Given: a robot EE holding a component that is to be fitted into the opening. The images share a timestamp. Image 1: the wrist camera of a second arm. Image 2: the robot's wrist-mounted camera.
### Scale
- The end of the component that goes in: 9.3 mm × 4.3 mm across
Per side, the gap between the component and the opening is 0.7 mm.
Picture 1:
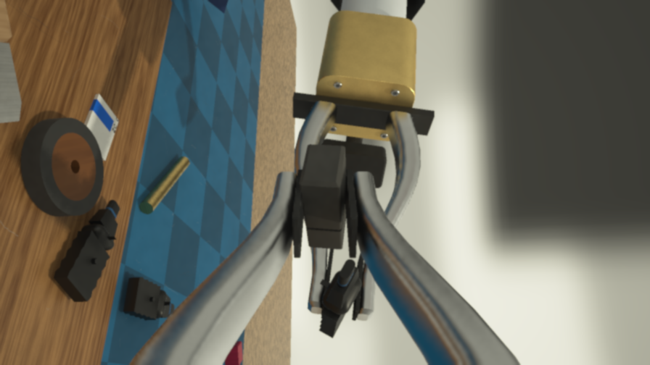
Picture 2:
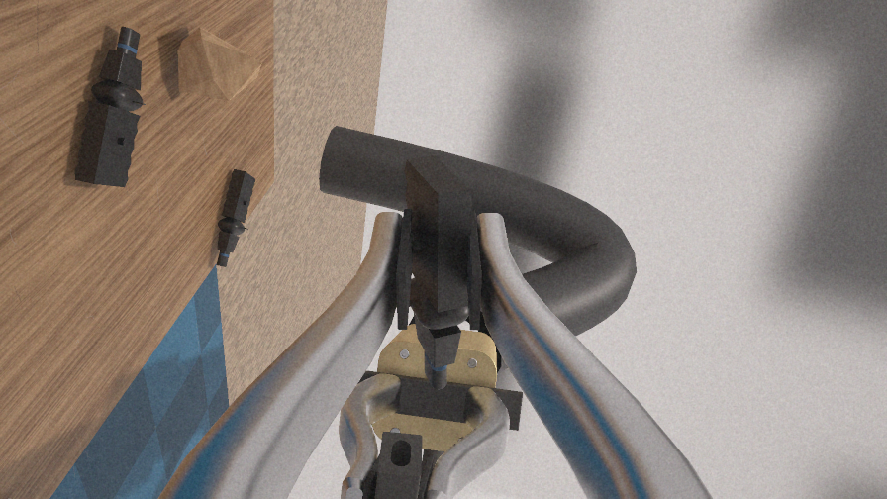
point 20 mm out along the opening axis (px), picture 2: (408,396)
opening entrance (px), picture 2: (401,453)
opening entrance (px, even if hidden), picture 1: (328,228)

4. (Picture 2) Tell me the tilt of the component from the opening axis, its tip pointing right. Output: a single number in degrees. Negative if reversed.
7

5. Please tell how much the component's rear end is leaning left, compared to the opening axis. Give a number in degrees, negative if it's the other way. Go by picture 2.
7
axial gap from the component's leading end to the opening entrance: 26.2 mm
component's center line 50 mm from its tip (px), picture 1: (337,309)

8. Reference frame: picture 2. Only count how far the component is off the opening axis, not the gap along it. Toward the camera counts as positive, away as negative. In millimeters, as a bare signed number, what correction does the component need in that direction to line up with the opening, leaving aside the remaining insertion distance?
1.1

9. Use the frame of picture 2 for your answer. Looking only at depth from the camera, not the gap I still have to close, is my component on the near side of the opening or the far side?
It's on the far side.
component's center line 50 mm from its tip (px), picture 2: (436,212)
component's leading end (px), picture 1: (347,268)
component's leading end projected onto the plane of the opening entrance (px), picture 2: (424,453)

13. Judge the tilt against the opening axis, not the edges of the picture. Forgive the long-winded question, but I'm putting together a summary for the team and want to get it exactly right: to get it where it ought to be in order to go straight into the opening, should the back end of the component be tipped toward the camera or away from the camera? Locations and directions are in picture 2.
Away

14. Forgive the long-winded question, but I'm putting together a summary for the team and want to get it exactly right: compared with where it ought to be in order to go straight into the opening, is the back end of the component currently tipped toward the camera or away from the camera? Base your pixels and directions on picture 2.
Toward

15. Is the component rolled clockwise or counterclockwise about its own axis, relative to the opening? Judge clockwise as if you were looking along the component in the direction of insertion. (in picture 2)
counterclockwise

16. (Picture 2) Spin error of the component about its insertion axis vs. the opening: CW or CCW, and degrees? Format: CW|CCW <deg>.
CCW 21
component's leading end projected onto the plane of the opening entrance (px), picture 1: (346,231)

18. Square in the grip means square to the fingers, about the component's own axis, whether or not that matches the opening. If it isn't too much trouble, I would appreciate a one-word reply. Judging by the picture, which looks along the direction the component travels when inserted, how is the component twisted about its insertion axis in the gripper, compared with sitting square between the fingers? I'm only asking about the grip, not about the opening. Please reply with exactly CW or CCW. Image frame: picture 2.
CCW

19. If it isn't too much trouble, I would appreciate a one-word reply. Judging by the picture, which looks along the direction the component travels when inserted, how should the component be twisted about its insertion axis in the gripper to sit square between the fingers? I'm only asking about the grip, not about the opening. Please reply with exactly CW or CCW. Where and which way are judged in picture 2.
CW
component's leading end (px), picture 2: (435,378)

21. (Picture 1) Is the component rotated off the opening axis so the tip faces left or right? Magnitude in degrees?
right, 6°

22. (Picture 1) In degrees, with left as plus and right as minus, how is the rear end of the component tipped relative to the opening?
+6°
